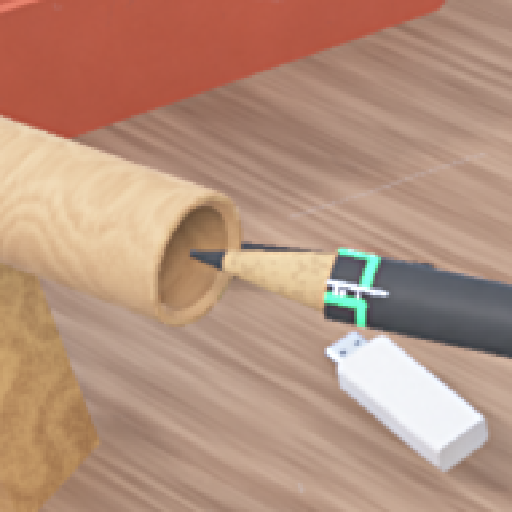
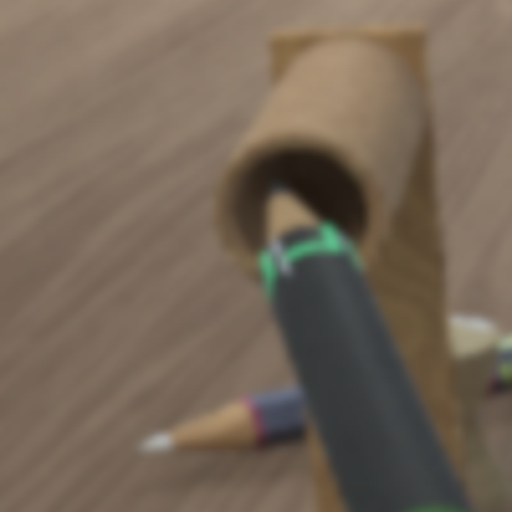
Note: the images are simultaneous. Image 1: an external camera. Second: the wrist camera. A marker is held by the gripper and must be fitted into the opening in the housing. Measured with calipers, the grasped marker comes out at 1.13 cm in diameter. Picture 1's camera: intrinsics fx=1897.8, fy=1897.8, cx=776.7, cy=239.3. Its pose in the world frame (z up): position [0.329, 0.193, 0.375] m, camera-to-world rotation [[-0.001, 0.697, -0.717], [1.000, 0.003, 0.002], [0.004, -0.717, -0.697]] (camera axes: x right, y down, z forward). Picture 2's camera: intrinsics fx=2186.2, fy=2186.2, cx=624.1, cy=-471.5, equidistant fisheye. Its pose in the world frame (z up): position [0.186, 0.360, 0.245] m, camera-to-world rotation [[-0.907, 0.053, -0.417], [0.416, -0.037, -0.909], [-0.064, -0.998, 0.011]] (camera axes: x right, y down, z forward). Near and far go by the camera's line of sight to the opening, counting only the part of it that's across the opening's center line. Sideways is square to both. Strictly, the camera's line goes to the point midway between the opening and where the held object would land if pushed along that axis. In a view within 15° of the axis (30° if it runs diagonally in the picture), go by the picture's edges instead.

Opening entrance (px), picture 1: (199, 260)
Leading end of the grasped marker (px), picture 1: (190, 253)
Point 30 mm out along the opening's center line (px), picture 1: (361, 318)
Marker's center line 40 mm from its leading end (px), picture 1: (446, 307)
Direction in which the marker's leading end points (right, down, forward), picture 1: [-0.98, -0.21, -0.04]
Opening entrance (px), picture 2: (299, 215)
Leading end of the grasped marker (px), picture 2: (275, 186)
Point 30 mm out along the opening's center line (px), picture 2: (262, 293)
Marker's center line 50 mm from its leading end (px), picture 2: (356, 386)
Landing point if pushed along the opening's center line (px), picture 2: (277, 183)
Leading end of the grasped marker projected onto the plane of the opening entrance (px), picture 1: (183, 250)
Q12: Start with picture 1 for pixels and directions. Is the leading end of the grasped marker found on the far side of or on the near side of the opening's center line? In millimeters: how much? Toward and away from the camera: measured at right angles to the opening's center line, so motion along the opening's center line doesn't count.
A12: Near side, 5 mm
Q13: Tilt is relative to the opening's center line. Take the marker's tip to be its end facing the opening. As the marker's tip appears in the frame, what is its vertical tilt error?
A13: Tip tilted down
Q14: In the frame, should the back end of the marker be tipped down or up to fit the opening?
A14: down
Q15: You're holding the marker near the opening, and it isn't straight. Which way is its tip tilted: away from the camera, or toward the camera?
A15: toward
